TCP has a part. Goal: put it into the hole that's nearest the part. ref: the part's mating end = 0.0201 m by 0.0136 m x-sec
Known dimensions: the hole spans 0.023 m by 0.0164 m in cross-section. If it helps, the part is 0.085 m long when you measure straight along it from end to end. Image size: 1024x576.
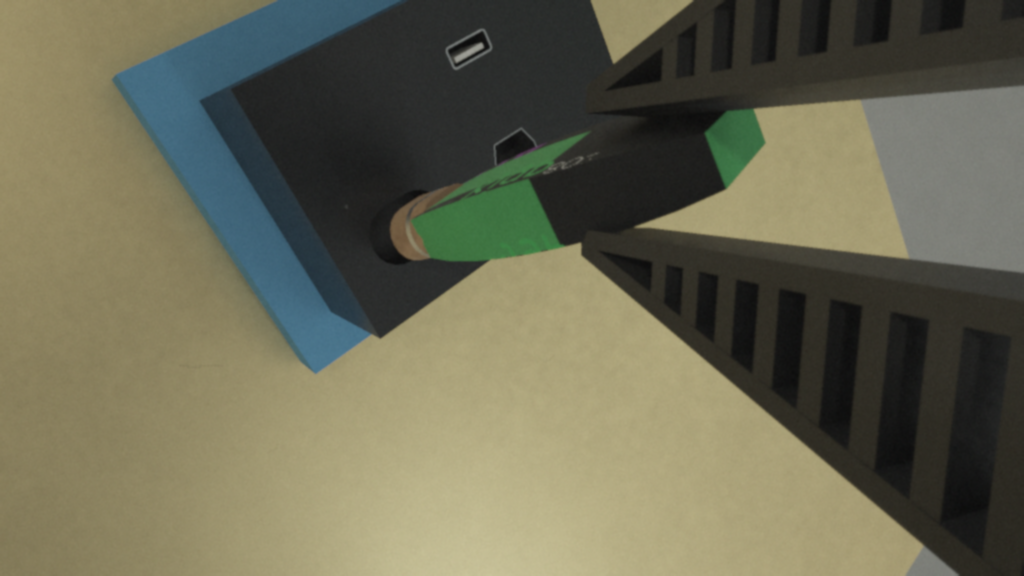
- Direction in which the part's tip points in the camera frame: [-0.71, 0.12, 0.69]
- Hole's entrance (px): x=408, y=227
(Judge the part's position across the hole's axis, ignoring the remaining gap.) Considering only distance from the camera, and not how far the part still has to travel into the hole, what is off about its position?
It is too close to the camera
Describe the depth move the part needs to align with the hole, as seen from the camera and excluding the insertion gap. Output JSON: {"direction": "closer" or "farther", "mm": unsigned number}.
{"direction": "farther", "mm": 1.9}
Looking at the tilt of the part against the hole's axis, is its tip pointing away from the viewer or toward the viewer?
Toward
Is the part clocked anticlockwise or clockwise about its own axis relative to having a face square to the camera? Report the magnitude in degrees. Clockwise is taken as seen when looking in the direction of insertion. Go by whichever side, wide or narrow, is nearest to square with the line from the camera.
15° anticlockwise
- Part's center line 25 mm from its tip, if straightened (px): x=469, y=236
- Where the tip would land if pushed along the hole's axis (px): x=402, y=224
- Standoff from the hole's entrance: 10.4 mm
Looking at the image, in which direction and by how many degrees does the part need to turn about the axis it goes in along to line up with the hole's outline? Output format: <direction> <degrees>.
counterclockwise 3
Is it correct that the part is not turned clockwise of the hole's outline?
No
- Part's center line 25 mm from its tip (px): x=488, y=208
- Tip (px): x=420, y=227
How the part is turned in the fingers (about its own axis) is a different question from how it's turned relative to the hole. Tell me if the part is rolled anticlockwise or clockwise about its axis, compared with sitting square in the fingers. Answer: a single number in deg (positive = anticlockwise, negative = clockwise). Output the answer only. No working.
25
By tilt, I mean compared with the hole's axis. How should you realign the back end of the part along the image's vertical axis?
Tilt it down
